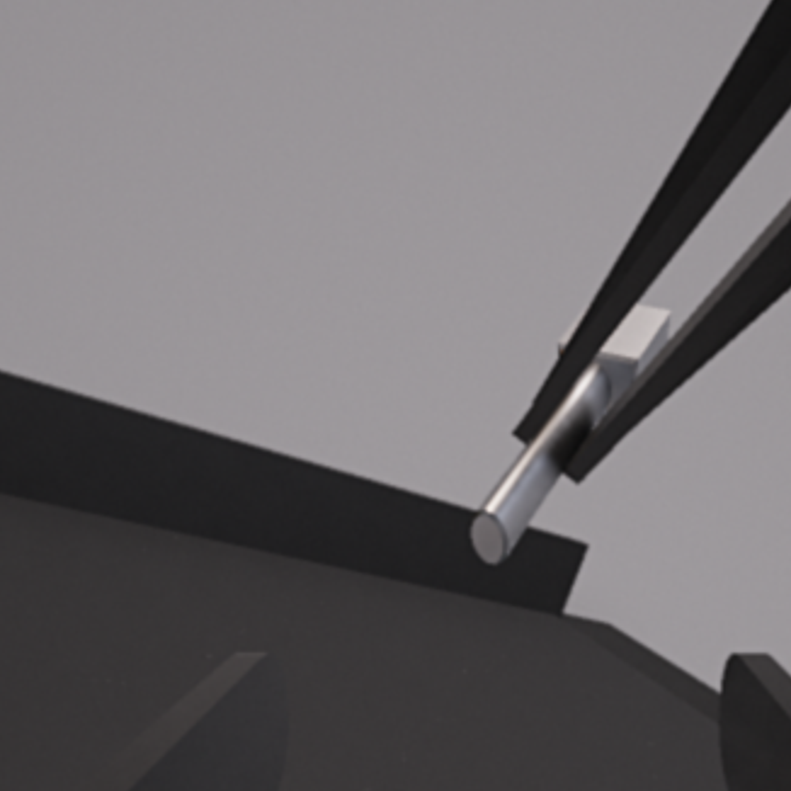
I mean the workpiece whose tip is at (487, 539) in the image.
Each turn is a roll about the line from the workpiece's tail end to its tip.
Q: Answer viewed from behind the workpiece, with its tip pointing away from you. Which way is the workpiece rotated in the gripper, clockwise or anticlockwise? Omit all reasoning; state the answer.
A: Clockwise
